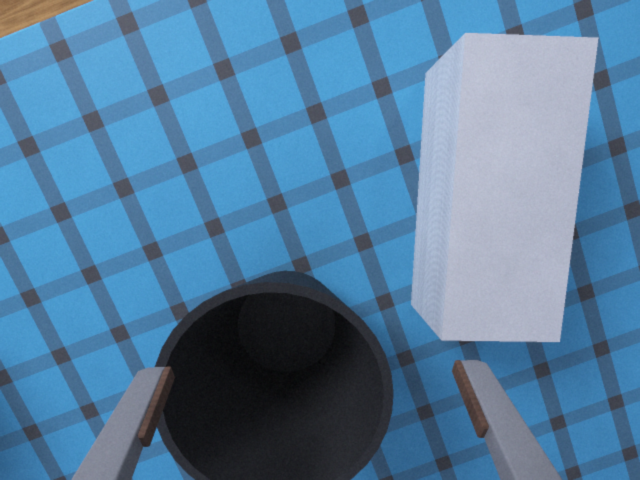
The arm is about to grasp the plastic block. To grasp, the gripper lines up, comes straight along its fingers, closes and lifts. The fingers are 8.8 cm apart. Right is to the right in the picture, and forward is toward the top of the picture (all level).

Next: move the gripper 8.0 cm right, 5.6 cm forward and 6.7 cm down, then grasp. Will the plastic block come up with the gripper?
Yes.

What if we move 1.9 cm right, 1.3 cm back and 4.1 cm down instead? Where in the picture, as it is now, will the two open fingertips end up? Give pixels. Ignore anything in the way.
[255, 350] and [456, 345]

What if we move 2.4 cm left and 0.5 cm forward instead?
[94, 358] and [377, 351]

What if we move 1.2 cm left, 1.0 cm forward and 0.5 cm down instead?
[139, 333] and [412, 328]
